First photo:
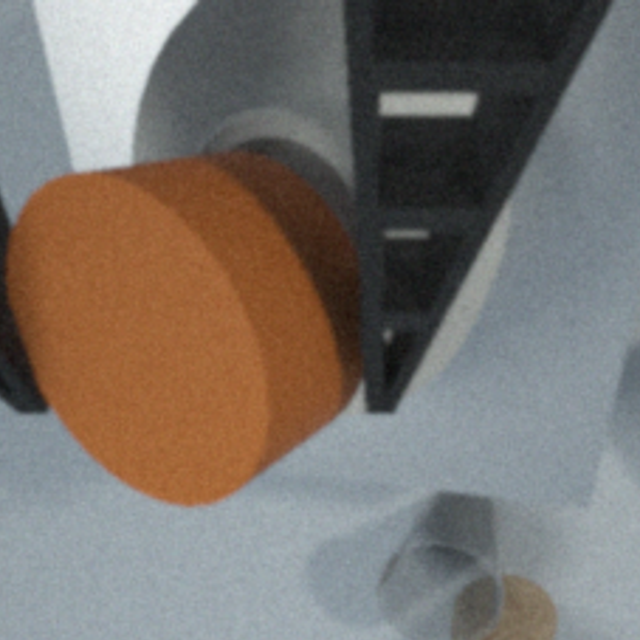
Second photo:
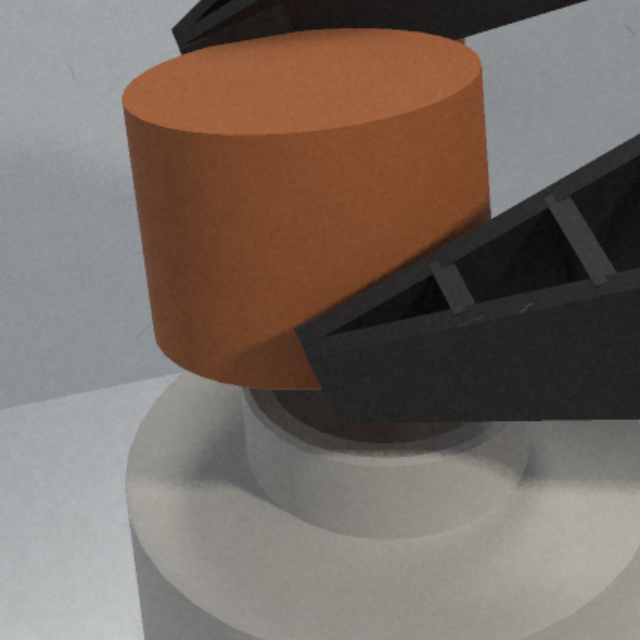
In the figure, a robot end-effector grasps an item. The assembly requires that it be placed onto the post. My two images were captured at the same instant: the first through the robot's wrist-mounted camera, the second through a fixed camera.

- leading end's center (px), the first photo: (258, 309)
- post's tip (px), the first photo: (281, 249)
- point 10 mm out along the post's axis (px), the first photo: (260, 262)
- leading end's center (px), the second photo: (324, 313)
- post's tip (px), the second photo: (385, 365)
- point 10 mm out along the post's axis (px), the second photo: (384, 300)
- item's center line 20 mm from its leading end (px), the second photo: (309, 160)
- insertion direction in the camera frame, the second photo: [0.05, 0.84, 0.53]
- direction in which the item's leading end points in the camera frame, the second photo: [0.10, 0.94, 0.34]
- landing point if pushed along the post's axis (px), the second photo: (326, 368)
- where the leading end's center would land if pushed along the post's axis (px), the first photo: (276, 295)
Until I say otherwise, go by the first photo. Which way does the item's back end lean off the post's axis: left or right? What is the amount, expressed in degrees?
13° left
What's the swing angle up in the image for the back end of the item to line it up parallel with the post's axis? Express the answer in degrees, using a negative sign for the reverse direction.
-1
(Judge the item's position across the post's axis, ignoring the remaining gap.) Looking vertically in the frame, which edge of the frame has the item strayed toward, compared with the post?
The bottom edge
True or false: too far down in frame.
True
